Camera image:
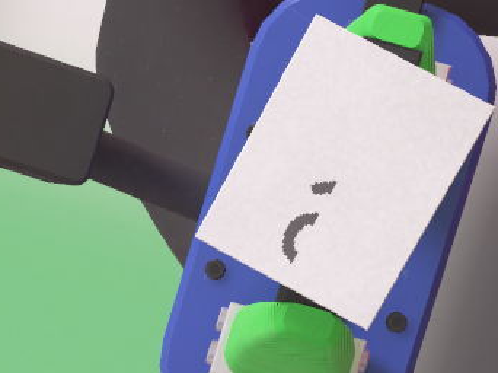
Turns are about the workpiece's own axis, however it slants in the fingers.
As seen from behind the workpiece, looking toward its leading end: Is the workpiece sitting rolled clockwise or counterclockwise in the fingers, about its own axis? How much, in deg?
Counterclockwise, 12.3°
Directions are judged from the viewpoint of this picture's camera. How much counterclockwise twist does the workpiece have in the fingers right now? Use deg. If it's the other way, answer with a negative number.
-12.3
